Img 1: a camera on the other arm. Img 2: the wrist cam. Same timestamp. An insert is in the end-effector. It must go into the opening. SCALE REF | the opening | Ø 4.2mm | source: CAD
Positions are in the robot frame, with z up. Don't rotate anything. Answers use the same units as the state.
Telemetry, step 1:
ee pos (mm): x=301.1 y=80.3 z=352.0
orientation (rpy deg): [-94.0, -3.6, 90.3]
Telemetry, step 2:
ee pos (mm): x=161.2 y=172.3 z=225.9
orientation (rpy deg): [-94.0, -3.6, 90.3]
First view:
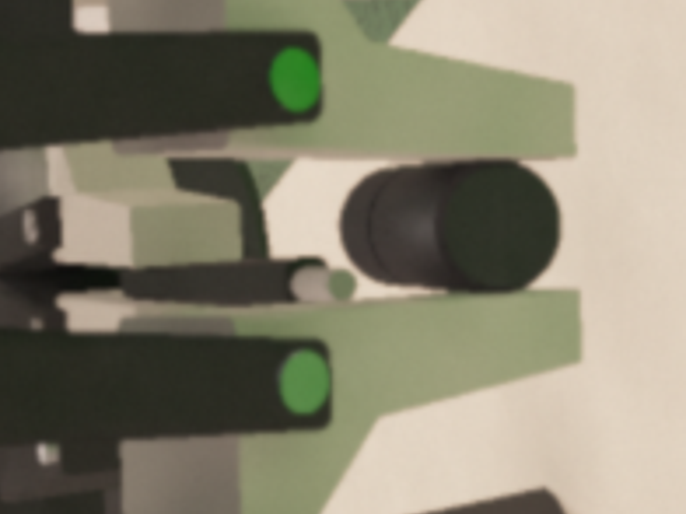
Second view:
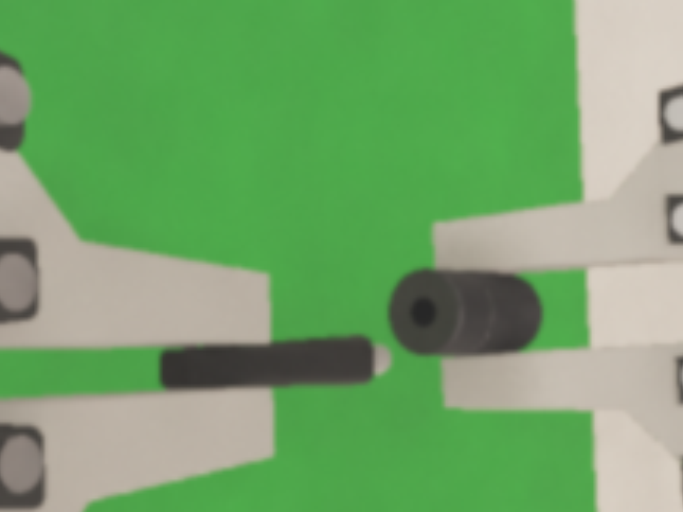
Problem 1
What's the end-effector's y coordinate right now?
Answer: 172.3 mm

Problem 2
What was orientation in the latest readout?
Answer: [-94.0, -3.6, 90.3]

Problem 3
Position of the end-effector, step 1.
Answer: x=301.1 y=80.3 z=352.0

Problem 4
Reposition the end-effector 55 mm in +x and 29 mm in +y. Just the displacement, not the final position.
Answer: x=55.0 y=29.0 z=0.0
